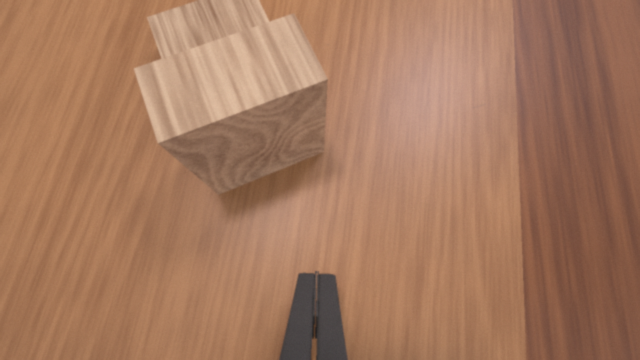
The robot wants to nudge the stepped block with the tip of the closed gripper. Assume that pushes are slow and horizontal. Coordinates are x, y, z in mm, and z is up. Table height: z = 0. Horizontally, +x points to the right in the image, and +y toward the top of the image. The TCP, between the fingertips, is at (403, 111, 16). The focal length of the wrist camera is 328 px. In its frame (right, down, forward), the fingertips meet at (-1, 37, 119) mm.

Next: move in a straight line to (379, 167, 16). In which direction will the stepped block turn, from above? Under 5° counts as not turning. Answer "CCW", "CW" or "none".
none
